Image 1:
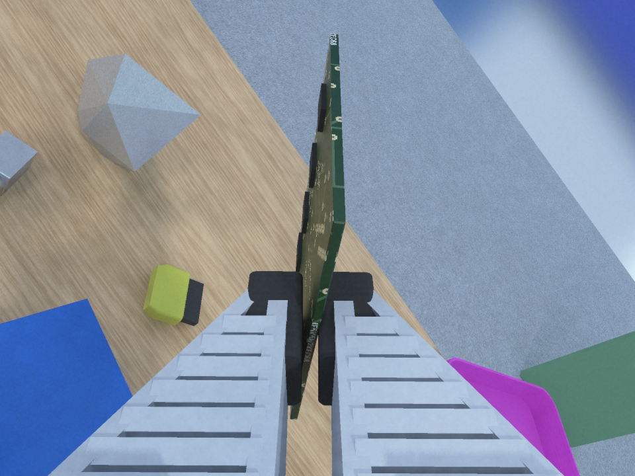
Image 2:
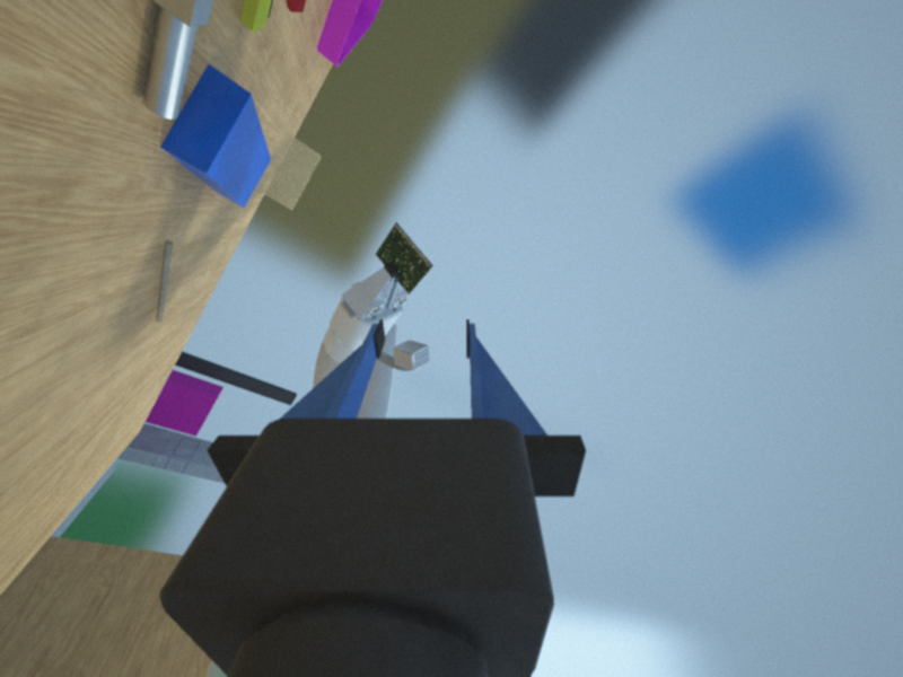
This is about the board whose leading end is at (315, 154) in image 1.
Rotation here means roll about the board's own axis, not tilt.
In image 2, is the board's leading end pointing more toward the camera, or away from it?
Toward

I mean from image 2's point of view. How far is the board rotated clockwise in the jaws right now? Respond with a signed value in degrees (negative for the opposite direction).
-6.5

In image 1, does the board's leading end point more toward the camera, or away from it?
Away
